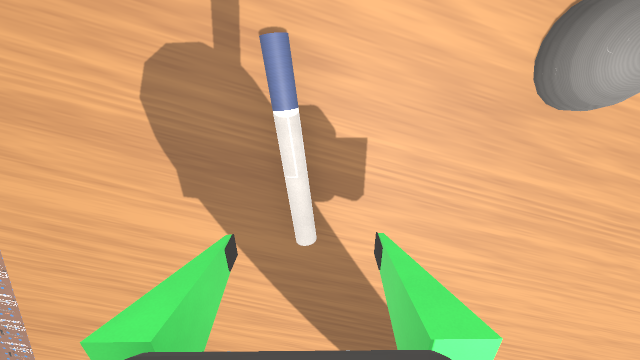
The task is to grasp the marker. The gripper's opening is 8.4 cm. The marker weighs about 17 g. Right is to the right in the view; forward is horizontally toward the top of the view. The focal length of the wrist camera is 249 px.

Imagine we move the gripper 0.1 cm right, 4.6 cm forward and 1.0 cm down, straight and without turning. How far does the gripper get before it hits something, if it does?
All the way
